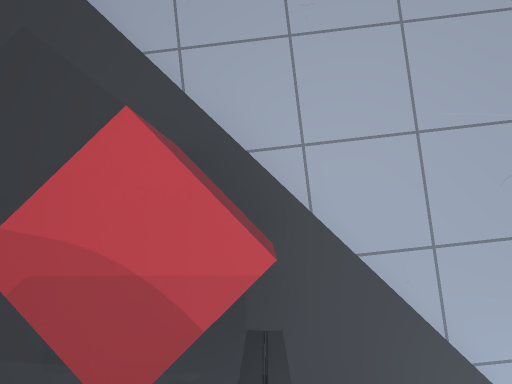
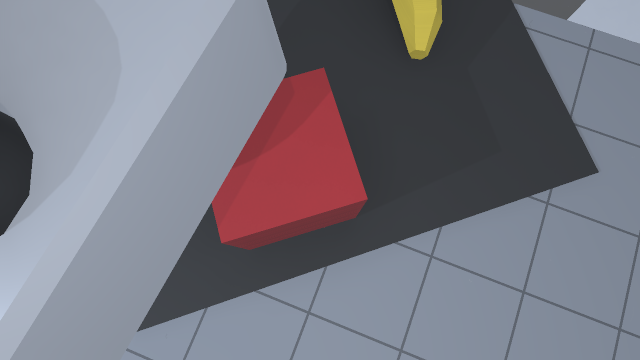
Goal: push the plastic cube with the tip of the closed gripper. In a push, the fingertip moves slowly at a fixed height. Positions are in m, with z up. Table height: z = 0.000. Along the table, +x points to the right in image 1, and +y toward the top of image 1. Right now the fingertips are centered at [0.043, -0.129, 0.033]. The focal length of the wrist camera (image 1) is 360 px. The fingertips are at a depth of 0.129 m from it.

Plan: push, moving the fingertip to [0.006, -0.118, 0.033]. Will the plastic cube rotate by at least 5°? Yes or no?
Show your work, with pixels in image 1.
The push goes from [265, 346] to [164, 313].
In image 1, it goes mostly left.
The center of mass is at [154, 248].
The push's line passes below the center of mass.
Pushing left, below the center of mass, turns it clockwise.
Answer: Yes
